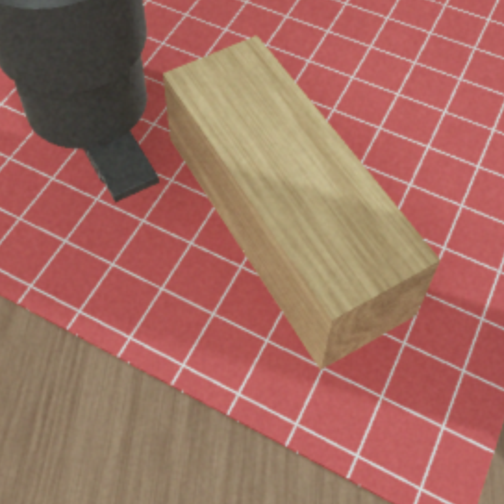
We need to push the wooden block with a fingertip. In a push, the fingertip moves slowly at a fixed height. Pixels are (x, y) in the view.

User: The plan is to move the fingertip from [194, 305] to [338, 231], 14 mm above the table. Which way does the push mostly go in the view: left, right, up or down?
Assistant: right

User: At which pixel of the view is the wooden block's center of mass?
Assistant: [286, 191]

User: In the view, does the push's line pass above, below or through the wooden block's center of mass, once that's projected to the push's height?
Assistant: Below it

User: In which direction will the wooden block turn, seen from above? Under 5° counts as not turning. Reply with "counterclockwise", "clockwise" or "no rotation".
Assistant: counterclockwise
